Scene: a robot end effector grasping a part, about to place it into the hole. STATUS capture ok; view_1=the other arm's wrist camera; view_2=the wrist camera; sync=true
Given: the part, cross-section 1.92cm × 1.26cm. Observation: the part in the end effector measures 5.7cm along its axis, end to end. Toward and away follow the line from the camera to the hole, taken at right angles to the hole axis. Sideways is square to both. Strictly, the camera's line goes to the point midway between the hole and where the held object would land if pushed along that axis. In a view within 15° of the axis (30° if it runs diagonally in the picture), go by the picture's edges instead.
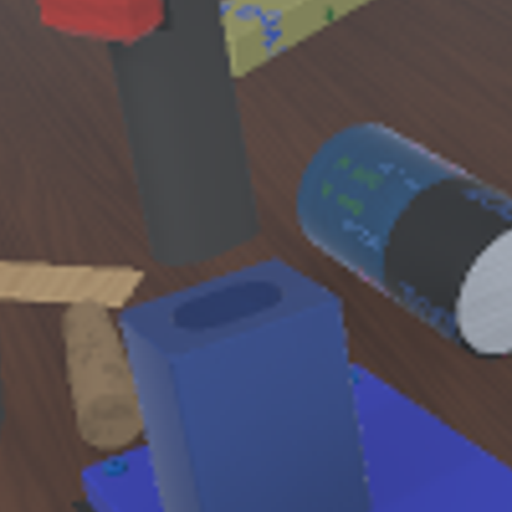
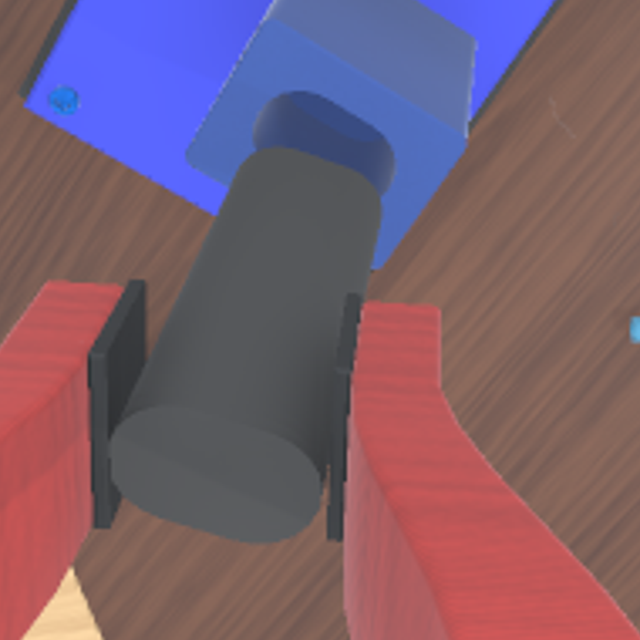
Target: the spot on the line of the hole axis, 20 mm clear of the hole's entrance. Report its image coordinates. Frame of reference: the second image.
(302, 217)

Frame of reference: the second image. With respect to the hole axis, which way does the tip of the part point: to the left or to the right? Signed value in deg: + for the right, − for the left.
0

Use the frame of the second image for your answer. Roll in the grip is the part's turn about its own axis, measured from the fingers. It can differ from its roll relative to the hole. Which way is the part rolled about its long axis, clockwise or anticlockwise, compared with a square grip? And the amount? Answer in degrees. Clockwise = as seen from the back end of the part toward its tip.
15° clockwise

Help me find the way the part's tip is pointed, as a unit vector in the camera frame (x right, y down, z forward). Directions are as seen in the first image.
[0.16, 0.90, 0.41]

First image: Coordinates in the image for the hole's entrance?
(227, 305)

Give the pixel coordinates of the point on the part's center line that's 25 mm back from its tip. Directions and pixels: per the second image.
(274, 299)

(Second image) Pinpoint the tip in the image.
(307, 201)

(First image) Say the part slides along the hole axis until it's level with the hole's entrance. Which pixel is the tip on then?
(218, 302)

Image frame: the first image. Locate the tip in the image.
(206, 242)

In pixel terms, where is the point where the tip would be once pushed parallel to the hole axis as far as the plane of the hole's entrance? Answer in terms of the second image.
(319, 166)

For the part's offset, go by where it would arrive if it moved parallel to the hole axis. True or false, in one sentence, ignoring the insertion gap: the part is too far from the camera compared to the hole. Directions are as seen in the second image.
True, it is too far from the camera.

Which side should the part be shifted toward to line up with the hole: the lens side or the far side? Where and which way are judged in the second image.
the lens side

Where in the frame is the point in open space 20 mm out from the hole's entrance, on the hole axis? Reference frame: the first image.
(205, 192)

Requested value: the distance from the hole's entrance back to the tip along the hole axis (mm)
10.9

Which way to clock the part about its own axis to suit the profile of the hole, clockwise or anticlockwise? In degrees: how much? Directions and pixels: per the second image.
13° clockwise

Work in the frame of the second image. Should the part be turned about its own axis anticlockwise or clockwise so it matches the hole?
Clockwise

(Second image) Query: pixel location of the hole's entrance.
(324, 151)
